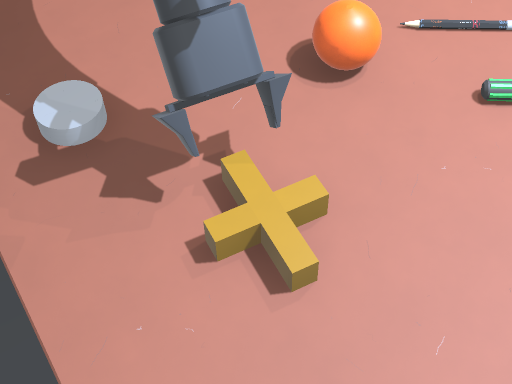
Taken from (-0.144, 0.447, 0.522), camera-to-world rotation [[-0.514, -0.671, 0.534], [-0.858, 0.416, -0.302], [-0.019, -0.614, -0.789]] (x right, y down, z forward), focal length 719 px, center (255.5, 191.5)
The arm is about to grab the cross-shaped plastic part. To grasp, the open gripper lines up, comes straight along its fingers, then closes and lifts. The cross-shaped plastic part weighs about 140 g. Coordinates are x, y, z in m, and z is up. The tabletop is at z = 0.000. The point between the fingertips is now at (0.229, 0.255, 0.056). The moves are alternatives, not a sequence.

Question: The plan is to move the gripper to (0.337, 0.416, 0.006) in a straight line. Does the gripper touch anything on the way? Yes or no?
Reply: Yes

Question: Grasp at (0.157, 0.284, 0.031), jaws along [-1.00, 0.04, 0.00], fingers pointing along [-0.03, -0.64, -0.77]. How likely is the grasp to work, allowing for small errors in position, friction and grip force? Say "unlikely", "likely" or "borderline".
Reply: likely

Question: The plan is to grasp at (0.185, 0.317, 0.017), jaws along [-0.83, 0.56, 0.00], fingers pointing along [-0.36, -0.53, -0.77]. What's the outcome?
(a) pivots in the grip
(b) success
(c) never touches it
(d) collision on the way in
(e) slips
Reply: e

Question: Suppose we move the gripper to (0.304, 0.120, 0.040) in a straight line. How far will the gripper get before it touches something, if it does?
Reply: About 0.110 m
